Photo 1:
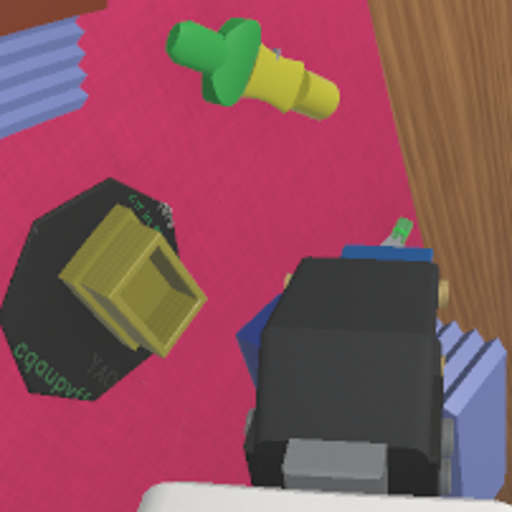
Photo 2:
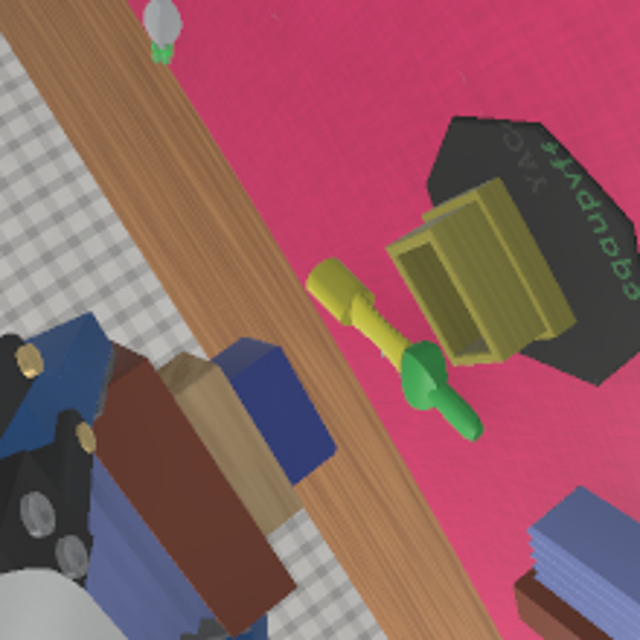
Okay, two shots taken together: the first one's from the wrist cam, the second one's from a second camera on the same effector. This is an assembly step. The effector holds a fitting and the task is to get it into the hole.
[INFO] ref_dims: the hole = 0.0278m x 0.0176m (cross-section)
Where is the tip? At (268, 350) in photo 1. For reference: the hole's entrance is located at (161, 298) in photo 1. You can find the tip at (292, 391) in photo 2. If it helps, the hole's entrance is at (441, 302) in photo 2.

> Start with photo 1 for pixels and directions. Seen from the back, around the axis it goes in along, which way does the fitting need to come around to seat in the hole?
Counterclockwise
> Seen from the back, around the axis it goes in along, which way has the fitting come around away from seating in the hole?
Clockwise
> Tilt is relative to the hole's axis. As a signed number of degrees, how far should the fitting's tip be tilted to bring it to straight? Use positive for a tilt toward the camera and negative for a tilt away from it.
+3°
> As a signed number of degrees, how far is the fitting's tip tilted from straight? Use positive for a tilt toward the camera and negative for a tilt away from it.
-3°
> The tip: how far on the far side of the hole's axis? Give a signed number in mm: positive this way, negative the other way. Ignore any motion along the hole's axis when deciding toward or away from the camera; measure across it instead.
1.9
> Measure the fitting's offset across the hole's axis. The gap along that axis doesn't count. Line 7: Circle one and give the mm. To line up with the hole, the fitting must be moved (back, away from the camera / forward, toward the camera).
Forward, toward the camera, 1.9 mm
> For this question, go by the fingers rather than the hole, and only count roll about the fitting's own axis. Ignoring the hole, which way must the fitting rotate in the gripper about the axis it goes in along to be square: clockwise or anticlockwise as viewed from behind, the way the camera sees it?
clockwise
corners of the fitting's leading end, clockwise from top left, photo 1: (234, 334), (278, 294), (298, 363), (260, 402)
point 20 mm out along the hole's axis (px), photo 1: (208, 322)
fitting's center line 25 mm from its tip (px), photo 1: (342, 386)
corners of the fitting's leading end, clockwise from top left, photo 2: (248, 337), (280, 346), (337, 447), (302, 430)
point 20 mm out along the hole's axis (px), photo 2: (374, 347)
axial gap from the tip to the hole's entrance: 40.9 mm
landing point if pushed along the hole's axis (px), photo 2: (435, 296)
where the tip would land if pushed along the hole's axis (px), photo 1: (166, 299)
